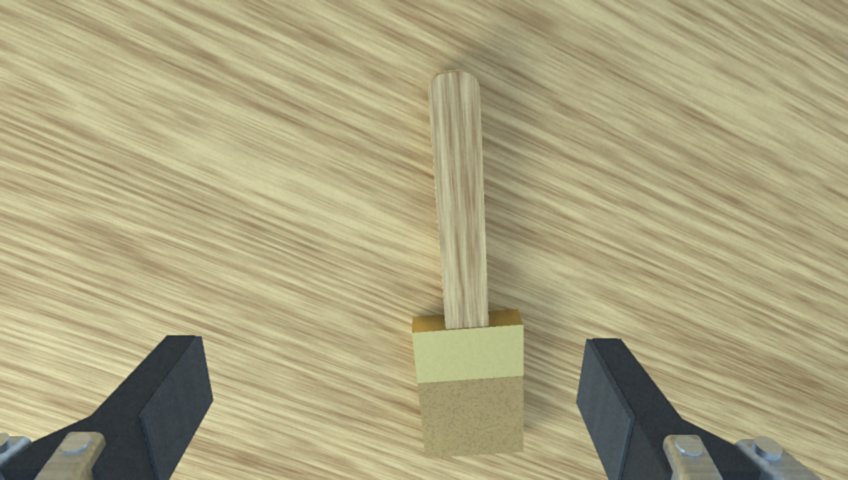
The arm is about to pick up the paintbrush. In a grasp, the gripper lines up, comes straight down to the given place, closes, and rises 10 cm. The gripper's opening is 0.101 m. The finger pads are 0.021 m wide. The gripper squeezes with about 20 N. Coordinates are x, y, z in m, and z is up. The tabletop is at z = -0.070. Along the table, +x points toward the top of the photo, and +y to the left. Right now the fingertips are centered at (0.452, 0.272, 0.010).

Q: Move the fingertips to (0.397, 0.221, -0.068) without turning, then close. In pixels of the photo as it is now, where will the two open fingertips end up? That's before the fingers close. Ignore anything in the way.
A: (406, 361) and (626, 362)

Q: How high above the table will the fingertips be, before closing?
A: 0.002 m

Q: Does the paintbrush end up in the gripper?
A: Yes.

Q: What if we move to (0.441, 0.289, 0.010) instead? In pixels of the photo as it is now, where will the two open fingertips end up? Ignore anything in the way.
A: (152, 401) and (514, 403)

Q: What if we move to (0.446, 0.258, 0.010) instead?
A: (262, 386) and (627, 388)
